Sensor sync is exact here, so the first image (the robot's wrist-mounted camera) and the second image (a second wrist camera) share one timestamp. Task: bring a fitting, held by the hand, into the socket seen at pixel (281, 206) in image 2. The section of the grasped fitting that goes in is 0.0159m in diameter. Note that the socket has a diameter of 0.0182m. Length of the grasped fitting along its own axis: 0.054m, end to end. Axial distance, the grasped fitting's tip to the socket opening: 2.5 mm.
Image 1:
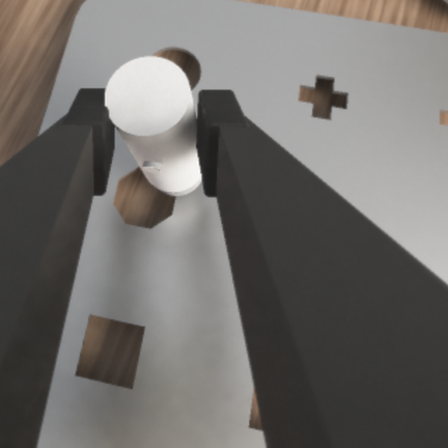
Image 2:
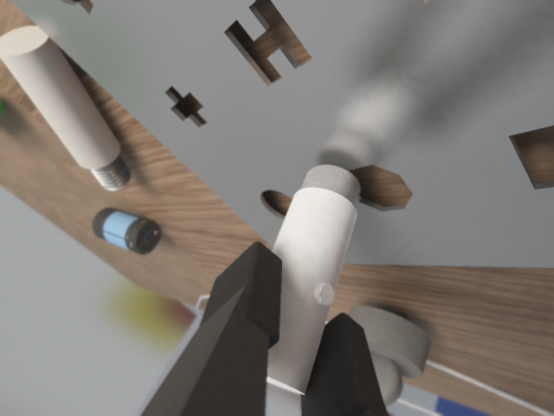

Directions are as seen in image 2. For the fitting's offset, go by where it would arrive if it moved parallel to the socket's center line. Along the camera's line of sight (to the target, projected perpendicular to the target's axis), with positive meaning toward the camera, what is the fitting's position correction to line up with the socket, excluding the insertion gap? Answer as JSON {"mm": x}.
{"mm": -32.5}
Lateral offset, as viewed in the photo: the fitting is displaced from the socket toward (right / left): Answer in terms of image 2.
Right
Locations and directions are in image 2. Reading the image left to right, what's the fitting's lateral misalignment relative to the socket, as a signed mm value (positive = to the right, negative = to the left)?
+10.6 mm
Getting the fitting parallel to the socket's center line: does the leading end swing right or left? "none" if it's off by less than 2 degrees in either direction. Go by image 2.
Right
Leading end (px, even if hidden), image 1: (177, 169)
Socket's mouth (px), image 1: (173, 71)
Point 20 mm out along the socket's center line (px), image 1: (173, 38)
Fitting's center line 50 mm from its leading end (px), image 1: (150, 103)
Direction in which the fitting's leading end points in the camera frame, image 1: [0.15, 0.38, 0.91]
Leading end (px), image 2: (333, 182)
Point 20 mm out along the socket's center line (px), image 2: (255, 250)
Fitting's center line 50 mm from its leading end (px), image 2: (271, 358)
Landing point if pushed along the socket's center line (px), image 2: (336, 176)
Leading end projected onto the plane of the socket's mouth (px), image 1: (177, 172)
